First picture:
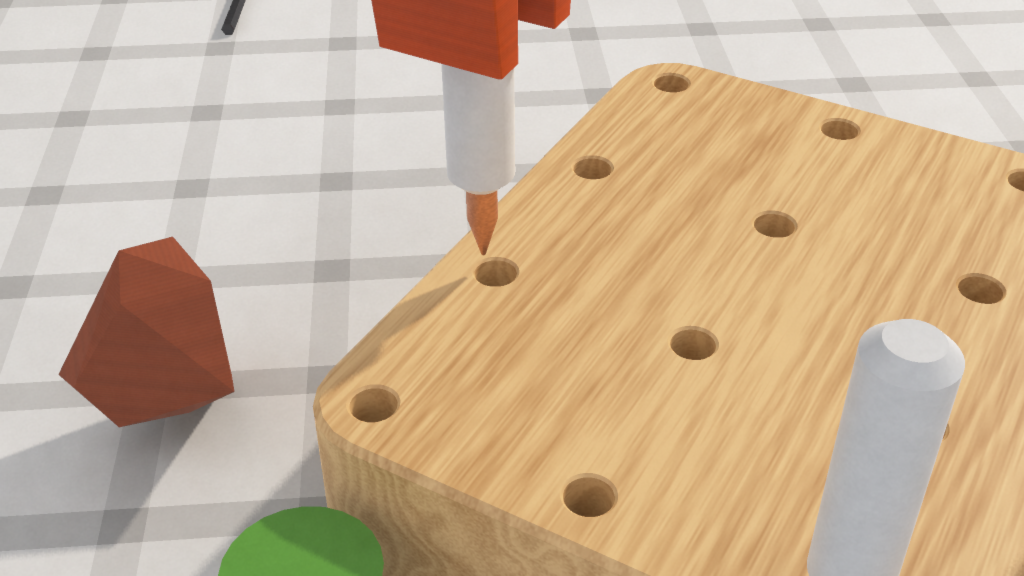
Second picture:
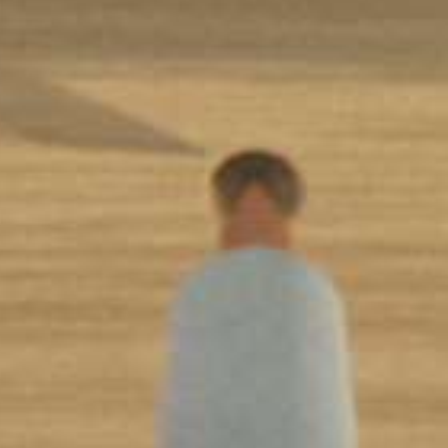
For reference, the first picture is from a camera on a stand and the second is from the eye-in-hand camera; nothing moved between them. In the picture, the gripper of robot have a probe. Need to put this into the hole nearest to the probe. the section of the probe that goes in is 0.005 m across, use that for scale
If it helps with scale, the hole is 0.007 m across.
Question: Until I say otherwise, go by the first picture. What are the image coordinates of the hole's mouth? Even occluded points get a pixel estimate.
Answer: (495, 271)
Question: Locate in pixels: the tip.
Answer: (483, 253)
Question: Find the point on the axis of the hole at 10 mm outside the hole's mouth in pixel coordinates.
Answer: (494, 222)
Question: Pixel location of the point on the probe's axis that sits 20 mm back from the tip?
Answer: (480, 152)
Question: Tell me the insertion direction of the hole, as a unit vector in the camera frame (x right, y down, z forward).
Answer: [0.00, 0.77, 0.64]
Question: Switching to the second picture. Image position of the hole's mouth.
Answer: (254, 193)
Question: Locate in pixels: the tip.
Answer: (255, 185)
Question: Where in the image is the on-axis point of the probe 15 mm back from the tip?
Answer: (255, 307)
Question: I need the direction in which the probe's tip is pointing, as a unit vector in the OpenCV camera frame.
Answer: [0.00, -0.44, 0.90]
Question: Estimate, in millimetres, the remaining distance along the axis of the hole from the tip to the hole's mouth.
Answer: 2.8 mm
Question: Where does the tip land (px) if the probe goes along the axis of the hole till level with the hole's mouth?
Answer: (255, 167)
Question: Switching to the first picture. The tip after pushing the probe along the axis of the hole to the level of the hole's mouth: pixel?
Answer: (483, 267)
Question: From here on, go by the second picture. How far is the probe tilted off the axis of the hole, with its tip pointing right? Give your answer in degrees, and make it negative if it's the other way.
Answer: 1
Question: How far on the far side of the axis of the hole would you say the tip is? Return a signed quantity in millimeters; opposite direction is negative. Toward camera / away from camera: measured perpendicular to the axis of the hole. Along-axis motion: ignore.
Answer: -2.3
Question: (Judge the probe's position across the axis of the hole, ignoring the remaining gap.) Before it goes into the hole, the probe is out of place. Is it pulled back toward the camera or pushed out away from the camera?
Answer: Pulled back
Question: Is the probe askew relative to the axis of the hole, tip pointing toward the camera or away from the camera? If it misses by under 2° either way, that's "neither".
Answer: neither
